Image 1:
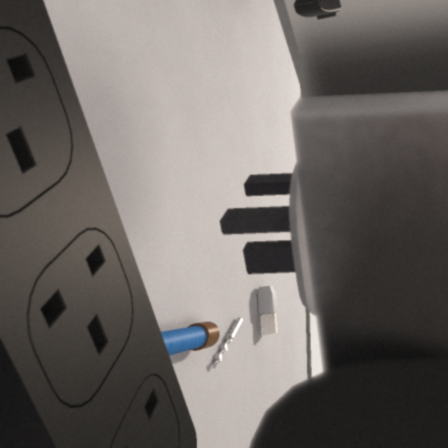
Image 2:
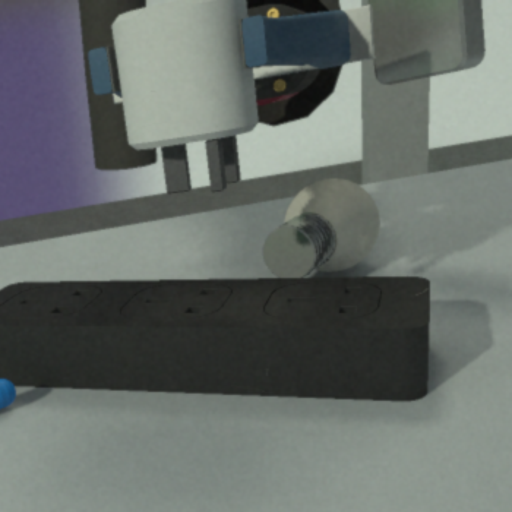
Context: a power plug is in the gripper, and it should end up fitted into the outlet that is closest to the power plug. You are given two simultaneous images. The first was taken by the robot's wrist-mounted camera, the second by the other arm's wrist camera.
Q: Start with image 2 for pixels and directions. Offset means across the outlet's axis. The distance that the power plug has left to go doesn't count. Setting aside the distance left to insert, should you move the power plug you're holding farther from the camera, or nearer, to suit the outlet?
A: Farther

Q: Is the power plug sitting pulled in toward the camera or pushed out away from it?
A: Pulled in toward the camera, 10.5 mm.

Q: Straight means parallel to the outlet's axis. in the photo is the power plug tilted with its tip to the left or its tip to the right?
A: right

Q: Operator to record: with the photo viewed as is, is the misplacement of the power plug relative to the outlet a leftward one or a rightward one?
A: Rightward

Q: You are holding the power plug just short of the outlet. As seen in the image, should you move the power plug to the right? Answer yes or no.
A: No

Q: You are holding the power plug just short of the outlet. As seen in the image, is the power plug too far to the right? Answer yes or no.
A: Yes

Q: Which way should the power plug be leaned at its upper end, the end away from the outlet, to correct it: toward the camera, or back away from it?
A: Toward the camera

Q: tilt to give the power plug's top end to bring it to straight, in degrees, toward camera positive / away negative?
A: +4°

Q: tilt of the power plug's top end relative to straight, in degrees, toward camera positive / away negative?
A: -4°
